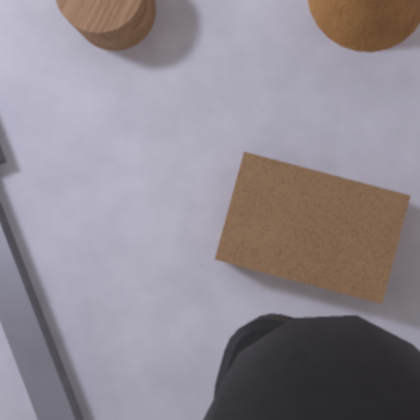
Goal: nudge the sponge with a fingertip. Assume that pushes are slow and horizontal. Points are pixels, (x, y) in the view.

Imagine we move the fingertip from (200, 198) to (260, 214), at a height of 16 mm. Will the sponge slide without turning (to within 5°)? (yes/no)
yes
